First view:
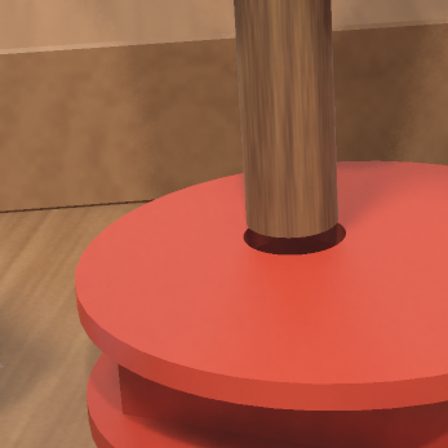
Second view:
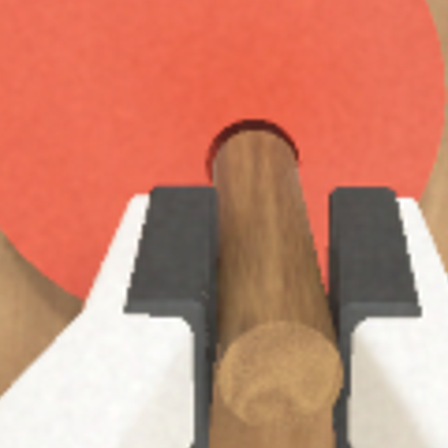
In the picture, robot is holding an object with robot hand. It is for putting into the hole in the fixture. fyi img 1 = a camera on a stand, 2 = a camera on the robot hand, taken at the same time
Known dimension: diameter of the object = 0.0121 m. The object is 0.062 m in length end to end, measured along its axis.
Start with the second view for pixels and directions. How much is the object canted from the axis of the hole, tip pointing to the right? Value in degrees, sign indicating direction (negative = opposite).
0
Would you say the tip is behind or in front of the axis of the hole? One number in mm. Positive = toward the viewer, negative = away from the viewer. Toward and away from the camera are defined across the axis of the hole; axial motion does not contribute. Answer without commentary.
-0.5
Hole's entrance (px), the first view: [294, 234]
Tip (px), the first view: [292, 219]
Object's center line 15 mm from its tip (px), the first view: [287, 110]
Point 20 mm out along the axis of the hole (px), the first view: [287, 87]
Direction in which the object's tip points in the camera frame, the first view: [0.03, 0.87, 0.50]
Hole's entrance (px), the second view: [252, 163]
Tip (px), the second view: [255, 171]
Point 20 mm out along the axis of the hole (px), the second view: [259, 213]
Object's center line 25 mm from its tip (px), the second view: [263, 236]
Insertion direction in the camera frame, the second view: [-0.06, -0.33, 0.94]
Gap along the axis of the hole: 1.9 mm
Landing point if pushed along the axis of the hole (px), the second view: [254, 166]
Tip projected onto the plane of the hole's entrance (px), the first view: [292, 233]
